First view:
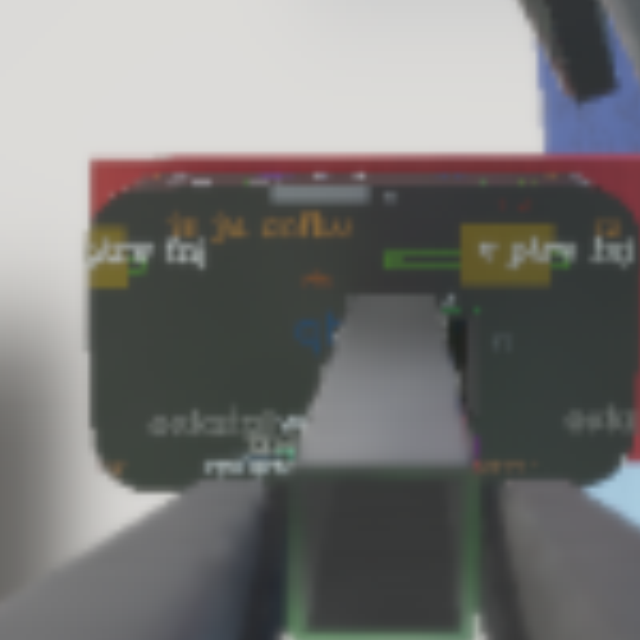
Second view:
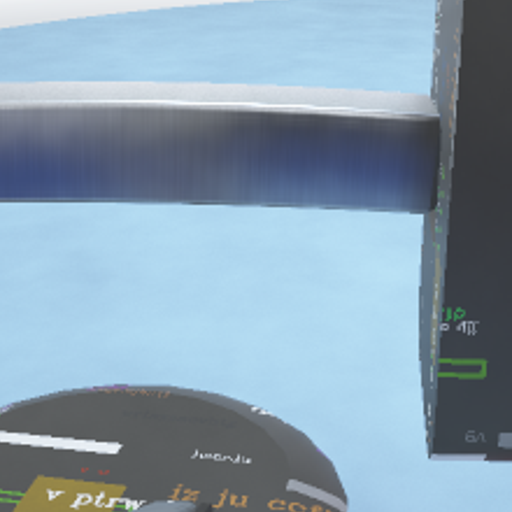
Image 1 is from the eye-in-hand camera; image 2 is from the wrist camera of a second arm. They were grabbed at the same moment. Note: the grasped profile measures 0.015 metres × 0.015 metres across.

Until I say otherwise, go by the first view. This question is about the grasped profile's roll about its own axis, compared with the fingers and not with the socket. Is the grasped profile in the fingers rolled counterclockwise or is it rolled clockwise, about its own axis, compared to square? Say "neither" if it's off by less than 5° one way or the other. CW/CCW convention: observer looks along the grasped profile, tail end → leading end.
neither
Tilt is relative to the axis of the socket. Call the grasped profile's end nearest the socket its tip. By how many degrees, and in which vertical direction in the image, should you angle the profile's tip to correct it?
4° up
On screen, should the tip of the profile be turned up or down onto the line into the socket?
up
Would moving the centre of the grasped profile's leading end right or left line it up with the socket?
right
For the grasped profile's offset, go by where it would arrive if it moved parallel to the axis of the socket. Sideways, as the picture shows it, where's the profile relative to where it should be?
Too far left
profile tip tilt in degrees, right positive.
3
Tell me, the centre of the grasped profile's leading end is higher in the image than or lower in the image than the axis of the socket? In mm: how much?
4.7 mm higher
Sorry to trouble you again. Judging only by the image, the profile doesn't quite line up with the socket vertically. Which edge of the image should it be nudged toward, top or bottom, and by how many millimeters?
Bottom, 4.7 mm
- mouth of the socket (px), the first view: (422, 365)
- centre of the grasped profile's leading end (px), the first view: (394, 340)
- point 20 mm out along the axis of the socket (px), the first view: (429, 392)
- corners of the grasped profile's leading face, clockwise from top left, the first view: (348, 295), (439, 295), (439, 385), (349, 384)
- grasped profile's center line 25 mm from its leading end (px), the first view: (393, 360)
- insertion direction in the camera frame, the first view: [-0.04, -0.22, 0.97]
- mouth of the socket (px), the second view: (434, 174)
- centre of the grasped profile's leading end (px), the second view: (428, 152)
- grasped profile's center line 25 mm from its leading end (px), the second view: (257, 143)
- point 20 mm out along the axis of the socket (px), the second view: (303, 170)
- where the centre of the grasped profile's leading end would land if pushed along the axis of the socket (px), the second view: (438, 153)
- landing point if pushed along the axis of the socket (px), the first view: (393, 338)
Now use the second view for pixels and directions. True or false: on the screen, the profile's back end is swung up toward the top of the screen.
True
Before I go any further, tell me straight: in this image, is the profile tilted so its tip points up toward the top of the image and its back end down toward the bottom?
No
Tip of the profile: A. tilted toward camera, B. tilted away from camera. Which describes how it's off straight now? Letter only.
B
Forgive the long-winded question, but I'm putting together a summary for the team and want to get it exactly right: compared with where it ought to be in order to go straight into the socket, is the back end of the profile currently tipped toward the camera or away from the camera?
Toward
